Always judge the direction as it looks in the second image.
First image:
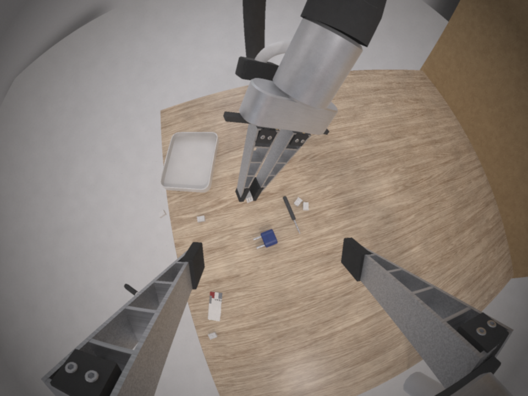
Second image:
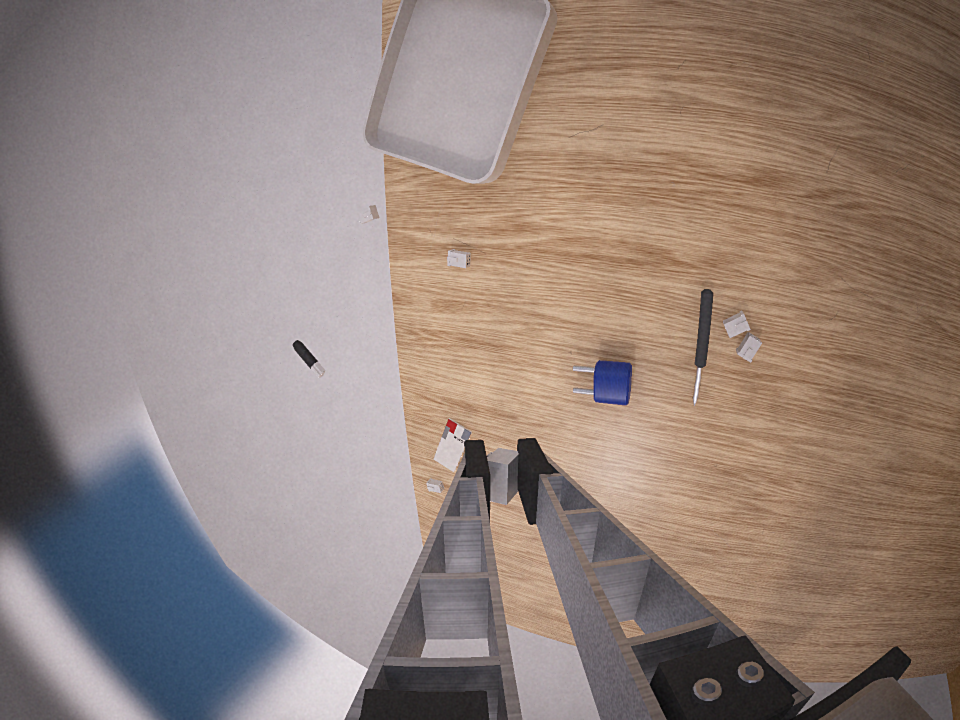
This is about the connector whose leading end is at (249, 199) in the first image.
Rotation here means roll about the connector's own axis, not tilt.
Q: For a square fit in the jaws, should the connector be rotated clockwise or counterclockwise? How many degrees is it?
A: 29.8° counterclockwise
